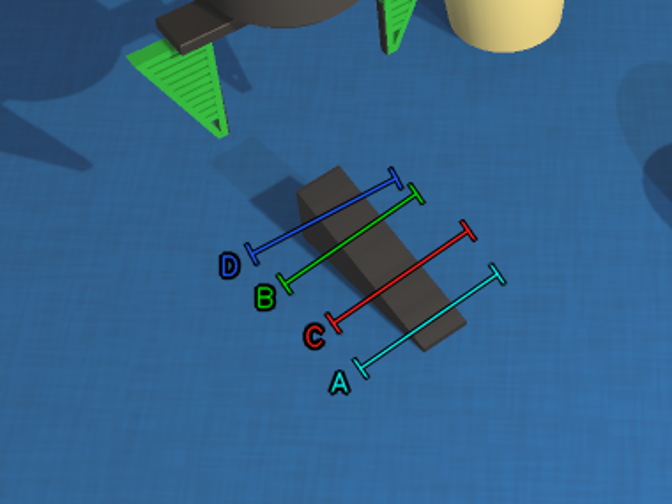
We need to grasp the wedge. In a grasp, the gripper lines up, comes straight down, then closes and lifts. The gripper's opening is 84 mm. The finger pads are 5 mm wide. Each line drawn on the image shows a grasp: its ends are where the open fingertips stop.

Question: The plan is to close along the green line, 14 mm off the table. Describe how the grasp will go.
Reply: It's held firmly, and lifts cleanly.
